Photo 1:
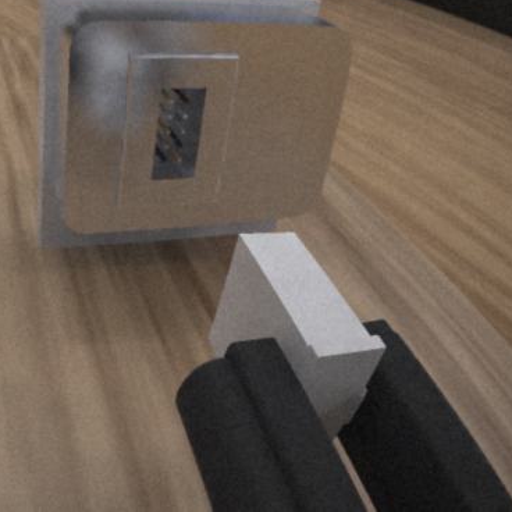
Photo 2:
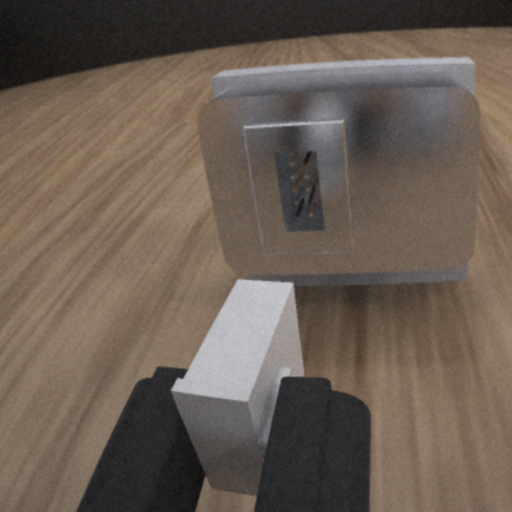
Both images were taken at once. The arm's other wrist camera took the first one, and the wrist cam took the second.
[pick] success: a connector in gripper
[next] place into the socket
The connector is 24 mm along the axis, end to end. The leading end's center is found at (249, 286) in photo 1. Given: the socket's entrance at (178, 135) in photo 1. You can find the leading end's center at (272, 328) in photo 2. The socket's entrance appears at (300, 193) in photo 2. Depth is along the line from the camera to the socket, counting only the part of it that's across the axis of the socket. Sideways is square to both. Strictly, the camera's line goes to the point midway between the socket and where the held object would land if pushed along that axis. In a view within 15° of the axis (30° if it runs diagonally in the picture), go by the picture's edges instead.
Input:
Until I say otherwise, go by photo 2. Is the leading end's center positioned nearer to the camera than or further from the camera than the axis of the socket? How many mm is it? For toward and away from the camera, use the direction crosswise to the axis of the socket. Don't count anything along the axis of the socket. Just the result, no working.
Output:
further, 6 mm
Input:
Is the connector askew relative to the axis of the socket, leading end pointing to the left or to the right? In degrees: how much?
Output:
right, 4°
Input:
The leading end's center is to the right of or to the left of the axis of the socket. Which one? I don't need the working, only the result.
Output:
right
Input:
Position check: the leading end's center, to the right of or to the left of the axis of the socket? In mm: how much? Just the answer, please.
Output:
right, 3 mm
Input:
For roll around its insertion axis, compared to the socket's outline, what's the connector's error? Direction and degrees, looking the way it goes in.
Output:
Clockwise 3°
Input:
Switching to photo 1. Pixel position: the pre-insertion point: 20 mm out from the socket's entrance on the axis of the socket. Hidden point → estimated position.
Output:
(220, 190)
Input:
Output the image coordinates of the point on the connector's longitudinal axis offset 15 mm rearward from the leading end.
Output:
(290, 359)
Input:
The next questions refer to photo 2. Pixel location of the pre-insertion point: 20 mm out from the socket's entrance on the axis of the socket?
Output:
(282, 241)
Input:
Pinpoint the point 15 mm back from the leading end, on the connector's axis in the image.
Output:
(246, 397)
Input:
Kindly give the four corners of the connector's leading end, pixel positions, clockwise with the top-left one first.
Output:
(238, 278), (293, 281), (304, 372), (255, 367)
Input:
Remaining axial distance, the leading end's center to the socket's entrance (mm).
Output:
35 mm
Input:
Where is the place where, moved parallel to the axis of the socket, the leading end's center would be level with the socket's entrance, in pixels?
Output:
(303, 222)
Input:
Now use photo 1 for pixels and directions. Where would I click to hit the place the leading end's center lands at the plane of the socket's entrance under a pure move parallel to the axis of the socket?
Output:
(174, 168)
